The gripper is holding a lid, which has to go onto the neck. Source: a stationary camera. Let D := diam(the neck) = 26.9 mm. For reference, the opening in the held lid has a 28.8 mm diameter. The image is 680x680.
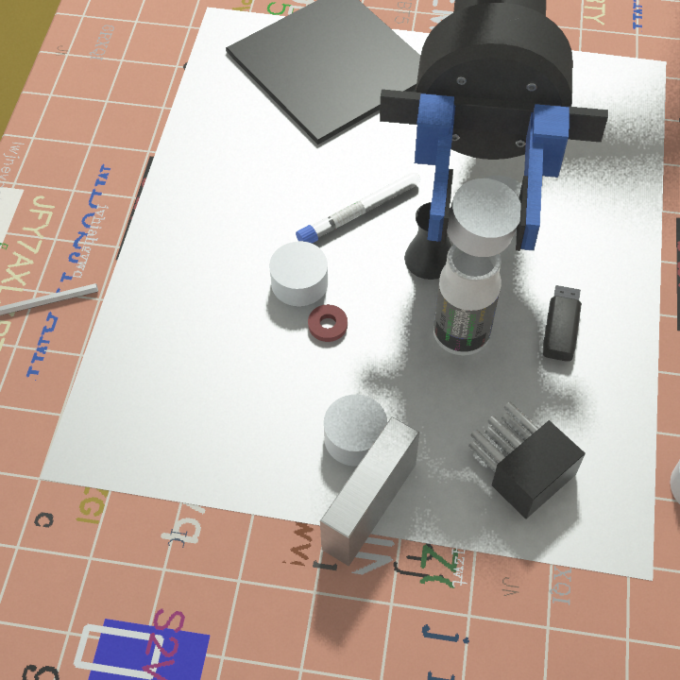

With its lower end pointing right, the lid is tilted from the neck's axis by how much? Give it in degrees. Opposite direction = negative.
-6
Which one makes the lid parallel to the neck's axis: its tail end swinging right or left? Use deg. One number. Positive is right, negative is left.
-6
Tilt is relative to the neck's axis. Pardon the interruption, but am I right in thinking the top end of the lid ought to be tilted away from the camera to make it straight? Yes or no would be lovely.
Yes
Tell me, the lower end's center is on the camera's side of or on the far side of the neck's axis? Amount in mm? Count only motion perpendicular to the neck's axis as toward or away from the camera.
1.1 mm to the camera's side
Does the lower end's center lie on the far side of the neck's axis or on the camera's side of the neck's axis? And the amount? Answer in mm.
1.1 mm to the camera's side
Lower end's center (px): x=479, y=227
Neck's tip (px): x=474, y=258
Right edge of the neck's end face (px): x=500, y=262
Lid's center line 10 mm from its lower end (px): x=483, y=216
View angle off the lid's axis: 34°
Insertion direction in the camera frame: [0.01, 0.52, 0.85]
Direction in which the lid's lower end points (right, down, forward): [-0.09, 0.43, 0.90]
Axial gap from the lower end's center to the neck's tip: 26.1 mm
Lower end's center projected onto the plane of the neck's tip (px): x=474, y=260
